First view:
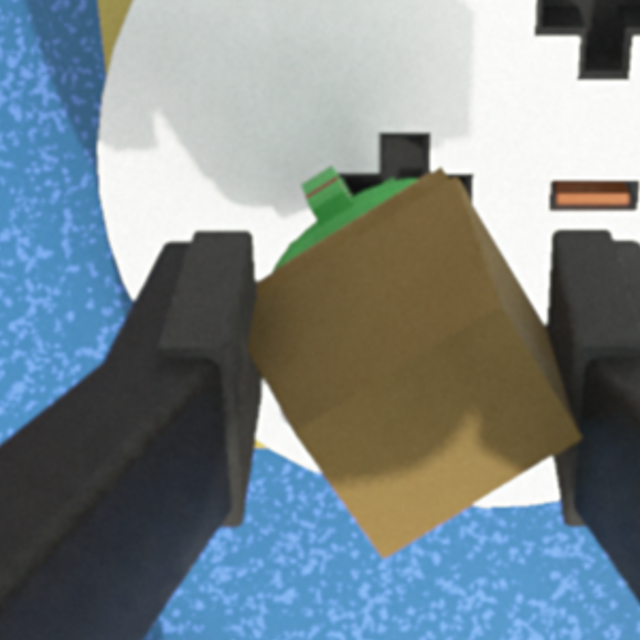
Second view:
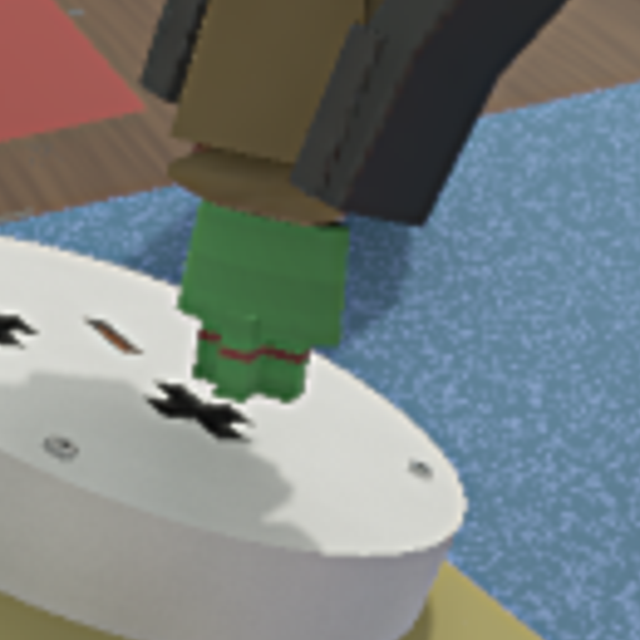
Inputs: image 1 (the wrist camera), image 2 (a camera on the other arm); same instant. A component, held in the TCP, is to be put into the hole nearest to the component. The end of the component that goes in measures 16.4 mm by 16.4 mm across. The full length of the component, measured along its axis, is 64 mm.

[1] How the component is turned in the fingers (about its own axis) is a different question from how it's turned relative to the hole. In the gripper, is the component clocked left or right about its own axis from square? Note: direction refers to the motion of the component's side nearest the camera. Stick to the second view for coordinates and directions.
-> Right
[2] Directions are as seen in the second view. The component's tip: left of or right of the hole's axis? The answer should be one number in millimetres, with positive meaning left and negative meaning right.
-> -5.4
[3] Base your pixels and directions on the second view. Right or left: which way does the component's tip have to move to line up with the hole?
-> Left
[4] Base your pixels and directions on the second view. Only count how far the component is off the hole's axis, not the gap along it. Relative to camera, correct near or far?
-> Far
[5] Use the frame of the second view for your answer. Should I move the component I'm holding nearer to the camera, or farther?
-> I should move it farther.
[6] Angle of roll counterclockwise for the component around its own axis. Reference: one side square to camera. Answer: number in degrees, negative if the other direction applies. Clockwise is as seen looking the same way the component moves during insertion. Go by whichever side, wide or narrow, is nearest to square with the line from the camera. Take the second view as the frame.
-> -19
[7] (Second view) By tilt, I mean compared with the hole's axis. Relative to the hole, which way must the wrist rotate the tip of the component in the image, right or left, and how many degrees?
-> Left, 13 degrees
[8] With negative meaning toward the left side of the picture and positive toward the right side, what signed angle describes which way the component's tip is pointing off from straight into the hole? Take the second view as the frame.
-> +13°
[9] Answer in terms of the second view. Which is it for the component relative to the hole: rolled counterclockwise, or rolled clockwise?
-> Counterclockwise
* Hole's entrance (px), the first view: (404, 196)
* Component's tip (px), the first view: (348, 224)
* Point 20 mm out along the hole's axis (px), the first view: (405, 266)
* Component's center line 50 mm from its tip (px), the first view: (412, 372)
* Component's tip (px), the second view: (247, 388)
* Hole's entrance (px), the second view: (199, 410)
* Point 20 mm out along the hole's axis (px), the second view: (247, 294)
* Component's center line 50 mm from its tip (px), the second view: (298, 57)
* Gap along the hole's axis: 7.8 mm
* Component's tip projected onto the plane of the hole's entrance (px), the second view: (227, 434)
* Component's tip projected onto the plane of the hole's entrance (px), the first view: (350, 198)
